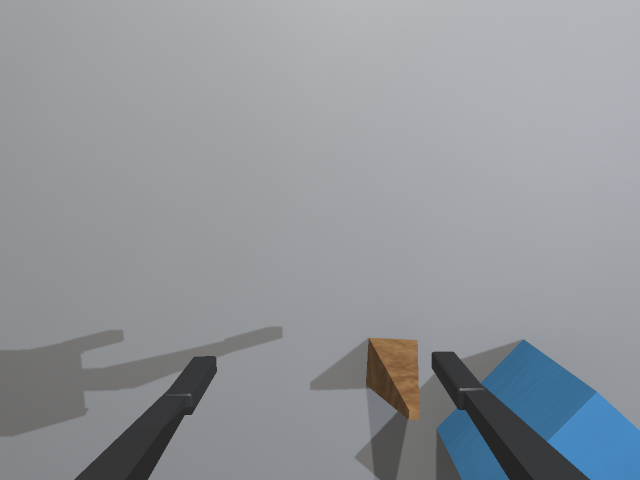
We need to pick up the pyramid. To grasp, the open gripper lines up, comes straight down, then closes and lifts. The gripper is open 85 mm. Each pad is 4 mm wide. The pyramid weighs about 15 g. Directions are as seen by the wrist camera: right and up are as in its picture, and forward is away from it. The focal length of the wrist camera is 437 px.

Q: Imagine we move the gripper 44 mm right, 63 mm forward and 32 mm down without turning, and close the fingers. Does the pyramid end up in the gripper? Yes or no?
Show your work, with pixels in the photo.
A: Open fingertips: (325, 390) and (483, 387)
Their height above the table: 43 mm
Way in: clear.
The fingers overlap it by 24 mm from their tips.
Width at the pads: 13 mm
Once gripped, the pads press on it about 10° from head-on.
Weight: about 15 g
Center of mass: (396, 375), 3 mm horizontally from the middle of where it's gripped
The pads can hold that.
Answer: Yes

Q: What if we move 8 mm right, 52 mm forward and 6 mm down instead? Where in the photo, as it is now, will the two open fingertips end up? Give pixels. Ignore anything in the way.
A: (255, 347) and (420, 344)

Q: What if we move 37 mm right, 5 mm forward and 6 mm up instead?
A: (310, 347) and (519, 342)

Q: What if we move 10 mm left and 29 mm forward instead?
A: (209, 346) and (393, 343)

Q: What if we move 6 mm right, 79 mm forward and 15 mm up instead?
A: (259, 299) and (406, 296)
